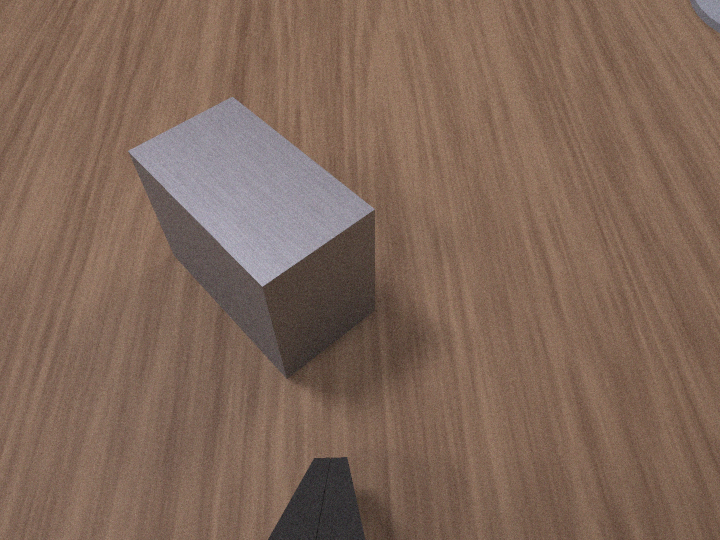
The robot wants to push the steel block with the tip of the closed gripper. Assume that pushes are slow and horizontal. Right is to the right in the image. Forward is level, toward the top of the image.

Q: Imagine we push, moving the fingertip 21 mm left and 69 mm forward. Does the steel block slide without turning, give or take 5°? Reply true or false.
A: true
